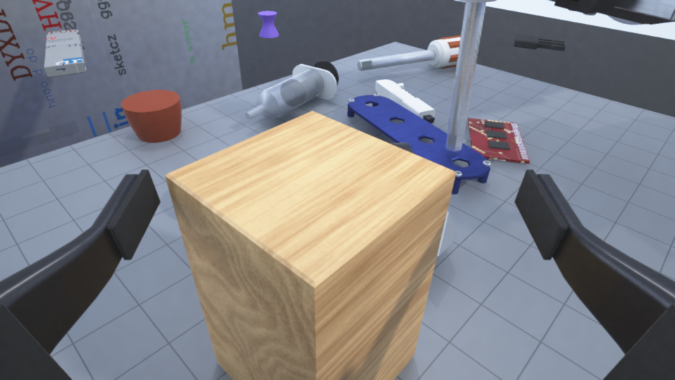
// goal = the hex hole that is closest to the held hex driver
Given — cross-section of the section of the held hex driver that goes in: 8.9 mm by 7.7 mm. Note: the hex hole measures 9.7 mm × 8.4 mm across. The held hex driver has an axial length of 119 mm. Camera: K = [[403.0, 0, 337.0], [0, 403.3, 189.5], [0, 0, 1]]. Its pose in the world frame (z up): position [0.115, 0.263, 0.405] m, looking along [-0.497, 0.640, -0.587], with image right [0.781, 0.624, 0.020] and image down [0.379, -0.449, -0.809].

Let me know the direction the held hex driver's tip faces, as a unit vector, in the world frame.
[0.06, -0.02, -1.00]

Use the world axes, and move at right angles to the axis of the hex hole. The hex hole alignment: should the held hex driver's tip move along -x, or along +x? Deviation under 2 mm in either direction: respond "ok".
+x

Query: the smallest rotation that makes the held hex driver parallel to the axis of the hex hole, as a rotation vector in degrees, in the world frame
[1, 4, 0]

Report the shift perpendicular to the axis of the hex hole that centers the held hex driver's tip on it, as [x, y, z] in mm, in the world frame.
[7.2, -3.8, 0.0]

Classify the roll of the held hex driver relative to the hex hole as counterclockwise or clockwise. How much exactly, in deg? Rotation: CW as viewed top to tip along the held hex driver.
Hard to tell from this view: probably between 13° clockwise and 15° counterclockwise. A closer look or another angle would help.

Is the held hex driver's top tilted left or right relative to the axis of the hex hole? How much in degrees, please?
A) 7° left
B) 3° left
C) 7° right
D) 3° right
B

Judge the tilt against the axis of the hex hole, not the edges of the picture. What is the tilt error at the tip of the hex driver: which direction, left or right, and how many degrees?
Right, 3°

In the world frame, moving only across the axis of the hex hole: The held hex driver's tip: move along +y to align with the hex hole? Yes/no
no

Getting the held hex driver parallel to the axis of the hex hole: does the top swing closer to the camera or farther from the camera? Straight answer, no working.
closer

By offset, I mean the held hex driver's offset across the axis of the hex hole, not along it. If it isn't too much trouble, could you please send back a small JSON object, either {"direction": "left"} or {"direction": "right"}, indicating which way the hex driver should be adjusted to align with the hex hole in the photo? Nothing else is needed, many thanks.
{"direction": "right"}

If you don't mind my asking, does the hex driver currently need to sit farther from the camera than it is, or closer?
closer

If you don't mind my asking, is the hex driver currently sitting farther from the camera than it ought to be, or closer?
farther

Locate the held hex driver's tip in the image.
(453, 148)

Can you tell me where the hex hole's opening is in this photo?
(461, 161)

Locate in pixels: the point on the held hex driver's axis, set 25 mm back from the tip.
(460, 105)

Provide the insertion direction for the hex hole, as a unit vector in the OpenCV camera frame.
[-0.02, 0.81, 0.59]

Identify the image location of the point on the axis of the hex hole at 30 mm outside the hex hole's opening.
(473, 109)

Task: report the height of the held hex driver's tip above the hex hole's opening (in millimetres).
3.7

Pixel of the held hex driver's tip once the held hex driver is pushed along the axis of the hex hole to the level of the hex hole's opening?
(452, 154)

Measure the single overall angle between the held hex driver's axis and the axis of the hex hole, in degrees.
4
